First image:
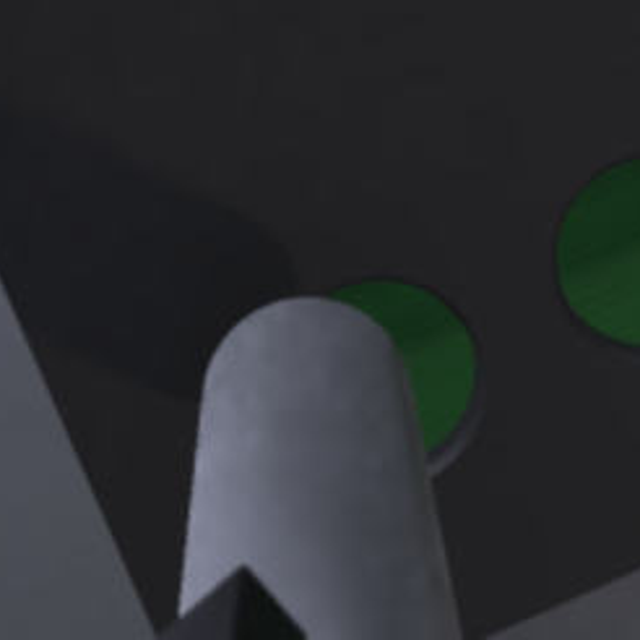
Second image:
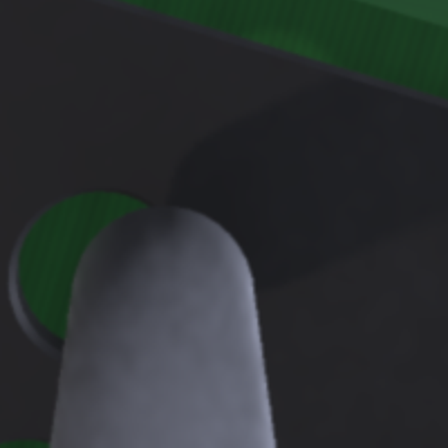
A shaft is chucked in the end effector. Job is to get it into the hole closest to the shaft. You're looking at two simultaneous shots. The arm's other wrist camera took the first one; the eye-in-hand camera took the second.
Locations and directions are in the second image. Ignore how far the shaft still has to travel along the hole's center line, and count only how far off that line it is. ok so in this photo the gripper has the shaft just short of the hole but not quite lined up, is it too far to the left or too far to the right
too far to the right

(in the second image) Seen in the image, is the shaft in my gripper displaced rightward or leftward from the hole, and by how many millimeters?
Rightward, 7 mm

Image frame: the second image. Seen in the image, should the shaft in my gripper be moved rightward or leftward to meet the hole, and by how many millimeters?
Leftward, 7 mm

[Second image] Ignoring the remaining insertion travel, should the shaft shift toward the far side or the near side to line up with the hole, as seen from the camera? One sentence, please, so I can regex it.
It should shift toward the far side.

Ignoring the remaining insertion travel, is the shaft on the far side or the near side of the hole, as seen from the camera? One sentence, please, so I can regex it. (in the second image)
It is on the near side.

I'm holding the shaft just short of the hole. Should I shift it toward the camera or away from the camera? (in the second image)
I should shift it away from the camera.
